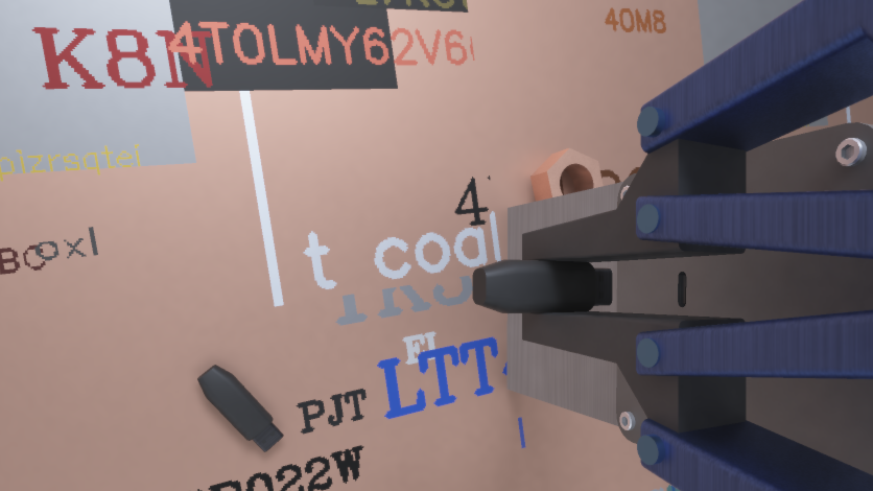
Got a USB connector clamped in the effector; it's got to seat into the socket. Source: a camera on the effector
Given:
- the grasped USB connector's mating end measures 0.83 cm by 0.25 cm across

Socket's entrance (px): (682, 289)
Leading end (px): (609, 286)
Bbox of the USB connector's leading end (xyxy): [605, 268, 613, 305]
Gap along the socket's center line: 21.6 mm
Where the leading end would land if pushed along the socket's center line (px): (683, 286)
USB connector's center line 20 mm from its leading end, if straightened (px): (530, 287)
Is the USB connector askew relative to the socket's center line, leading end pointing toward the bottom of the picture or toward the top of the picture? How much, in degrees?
0.2° down
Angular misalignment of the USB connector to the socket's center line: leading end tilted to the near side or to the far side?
Far side
